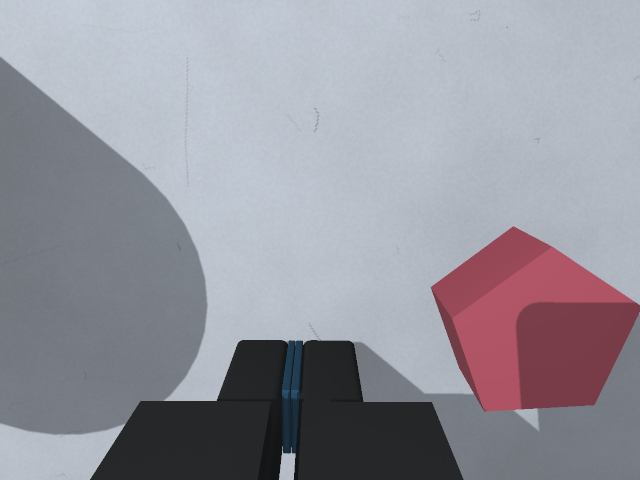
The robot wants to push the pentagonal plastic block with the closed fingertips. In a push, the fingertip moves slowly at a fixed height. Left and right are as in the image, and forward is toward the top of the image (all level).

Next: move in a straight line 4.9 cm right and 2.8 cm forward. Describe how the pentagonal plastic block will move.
It slides, and turns clockwise by about 50° (seen from above).
